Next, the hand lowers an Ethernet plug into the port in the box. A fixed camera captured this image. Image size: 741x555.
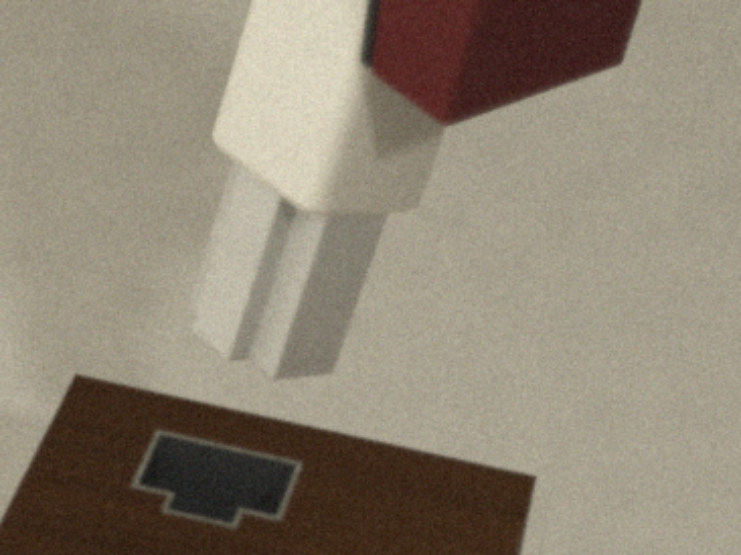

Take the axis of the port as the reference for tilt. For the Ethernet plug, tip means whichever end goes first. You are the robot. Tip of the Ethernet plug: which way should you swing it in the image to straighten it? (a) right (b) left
a
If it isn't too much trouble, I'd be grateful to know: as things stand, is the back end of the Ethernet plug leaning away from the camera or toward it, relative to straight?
Away
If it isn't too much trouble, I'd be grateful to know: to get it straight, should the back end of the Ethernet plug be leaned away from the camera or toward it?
Toward
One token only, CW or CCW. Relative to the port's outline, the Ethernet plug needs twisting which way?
CCW
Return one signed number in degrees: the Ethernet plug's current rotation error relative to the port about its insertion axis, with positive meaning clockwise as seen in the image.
39
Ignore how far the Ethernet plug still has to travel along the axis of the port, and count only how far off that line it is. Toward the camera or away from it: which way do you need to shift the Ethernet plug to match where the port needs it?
Toward
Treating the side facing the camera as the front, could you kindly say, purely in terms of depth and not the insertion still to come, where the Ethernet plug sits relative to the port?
Behind it
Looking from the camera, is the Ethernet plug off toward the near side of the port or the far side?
Far side
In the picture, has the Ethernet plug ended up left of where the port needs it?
No
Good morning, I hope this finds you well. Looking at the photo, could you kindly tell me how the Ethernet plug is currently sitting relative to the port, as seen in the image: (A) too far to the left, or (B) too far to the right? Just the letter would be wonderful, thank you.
B
